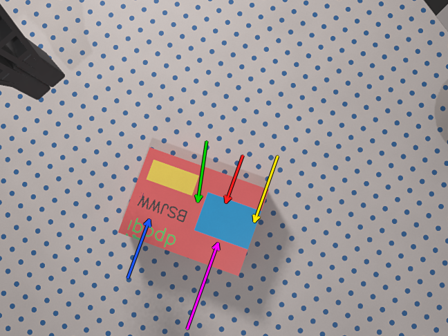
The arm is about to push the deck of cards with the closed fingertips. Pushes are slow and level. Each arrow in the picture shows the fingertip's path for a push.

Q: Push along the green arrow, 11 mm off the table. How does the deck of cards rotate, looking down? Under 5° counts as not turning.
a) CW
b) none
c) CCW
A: b
